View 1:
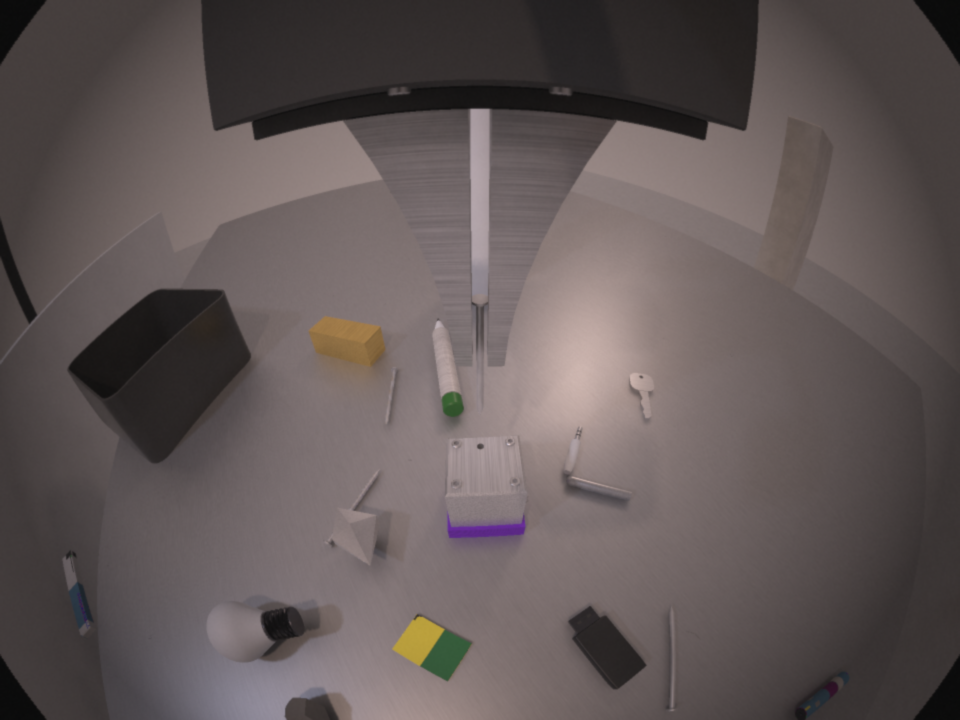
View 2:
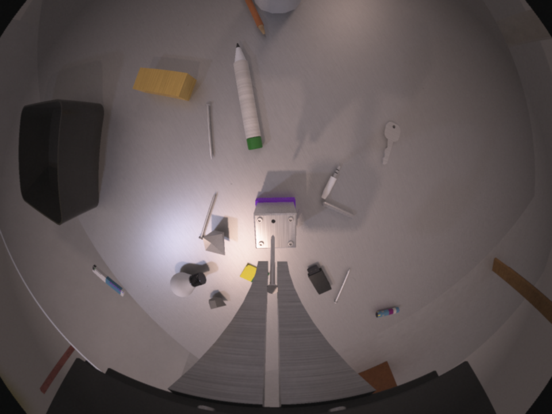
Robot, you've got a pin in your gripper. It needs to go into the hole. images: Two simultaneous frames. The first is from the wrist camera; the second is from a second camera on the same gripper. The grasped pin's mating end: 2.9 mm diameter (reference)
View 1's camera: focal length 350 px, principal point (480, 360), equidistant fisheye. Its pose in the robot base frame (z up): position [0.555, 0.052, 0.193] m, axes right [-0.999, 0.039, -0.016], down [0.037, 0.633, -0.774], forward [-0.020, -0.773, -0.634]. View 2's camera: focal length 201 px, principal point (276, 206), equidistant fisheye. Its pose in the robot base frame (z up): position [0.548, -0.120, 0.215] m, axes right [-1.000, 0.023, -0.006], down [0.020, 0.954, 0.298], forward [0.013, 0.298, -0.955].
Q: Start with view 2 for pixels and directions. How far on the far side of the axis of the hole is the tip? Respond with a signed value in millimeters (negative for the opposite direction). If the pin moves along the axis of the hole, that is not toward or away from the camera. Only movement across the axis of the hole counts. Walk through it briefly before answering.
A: View 2: tip at (272, 234), hole at (273, 221)
View 1: tip at (479, 414), hole at (480, 446)
Let g be the gap along the axis, d the offset away from view 2's camera, and s the offset to the right in view 2
s ≈ 0.2 mm
In view 2 it looks 10.5 mm out along the axis: 0.37 g + 0.93 d = 10.5
In view 1 it looks 14.3 mm out along the axis: 0.6 g - 0.8 d - 0.04 s = 14.3
Solving: g = 25.4 mm, d = 1.2 mm
Answer: +1.2
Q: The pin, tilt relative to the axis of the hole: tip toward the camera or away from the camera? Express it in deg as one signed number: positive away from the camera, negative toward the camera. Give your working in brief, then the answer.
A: If it were straight, the pin would be seen about 25° from end-on
It's seen about 28° from end-on
Its tail end leans 28 - 25 = 3° away from the camera, so its tip points toward the camera
Answer: -3
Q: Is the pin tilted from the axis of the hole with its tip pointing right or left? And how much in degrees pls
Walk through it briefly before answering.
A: Tip at (272, 234)
50 mm back along its center line: (272, 276)
If it were straight, that would be at (271, 273)
The difference has a component of 1.6 px right
At about 1.81 px/mm, that's 1.6 / 1.81 = 0.9 mm
Its tail end leans asin(0.9 / 50) = 1° that way, so its tip points left
Answer: left, 1°
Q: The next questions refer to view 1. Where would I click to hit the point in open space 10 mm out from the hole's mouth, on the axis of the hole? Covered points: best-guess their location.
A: (480, 434)
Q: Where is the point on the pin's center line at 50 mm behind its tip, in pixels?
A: (479, 324)
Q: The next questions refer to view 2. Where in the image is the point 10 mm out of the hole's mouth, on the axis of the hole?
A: (273, 225)
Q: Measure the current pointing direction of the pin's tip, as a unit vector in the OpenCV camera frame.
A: [-0.01, -0.34, 0.94]
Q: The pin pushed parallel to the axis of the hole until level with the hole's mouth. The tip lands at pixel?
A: (273, 222)
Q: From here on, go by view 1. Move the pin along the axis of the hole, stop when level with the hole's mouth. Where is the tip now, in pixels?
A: (480, 448)
